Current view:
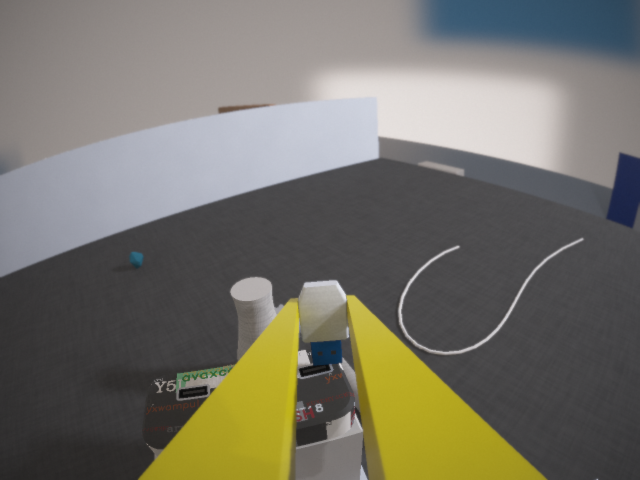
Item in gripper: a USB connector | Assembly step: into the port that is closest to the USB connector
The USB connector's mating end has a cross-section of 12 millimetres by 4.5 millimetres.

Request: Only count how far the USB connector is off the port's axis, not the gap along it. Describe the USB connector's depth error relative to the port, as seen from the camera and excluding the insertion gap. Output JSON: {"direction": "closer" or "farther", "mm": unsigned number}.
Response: {"direction": "farther", "mm": 0.9}

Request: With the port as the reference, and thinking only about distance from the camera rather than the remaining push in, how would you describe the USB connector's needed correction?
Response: Closer to the camera

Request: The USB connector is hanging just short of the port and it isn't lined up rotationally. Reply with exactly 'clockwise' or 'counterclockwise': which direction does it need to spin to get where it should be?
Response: counterclockwise

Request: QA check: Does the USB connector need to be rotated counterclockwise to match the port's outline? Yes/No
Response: Yes

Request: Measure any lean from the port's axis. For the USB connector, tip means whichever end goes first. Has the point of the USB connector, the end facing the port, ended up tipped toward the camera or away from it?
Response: Toward the camera

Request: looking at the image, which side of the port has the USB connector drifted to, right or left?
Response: right
